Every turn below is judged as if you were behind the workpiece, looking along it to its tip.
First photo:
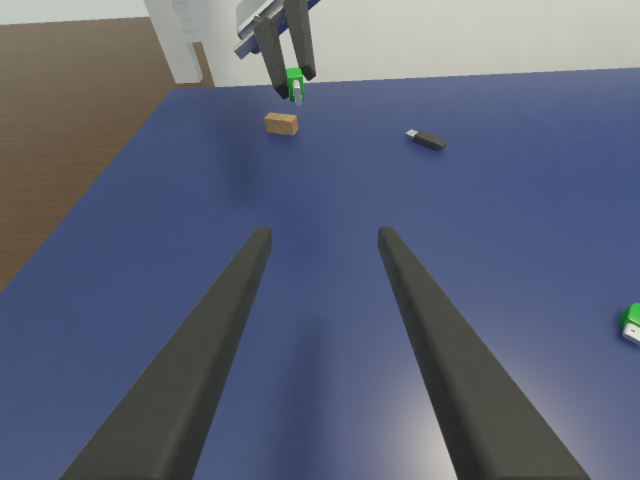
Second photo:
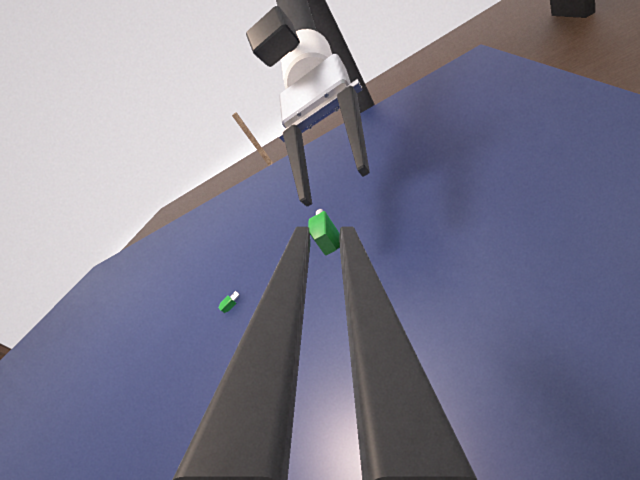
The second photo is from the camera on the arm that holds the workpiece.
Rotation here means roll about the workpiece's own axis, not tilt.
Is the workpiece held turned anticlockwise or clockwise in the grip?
Anticlockwise
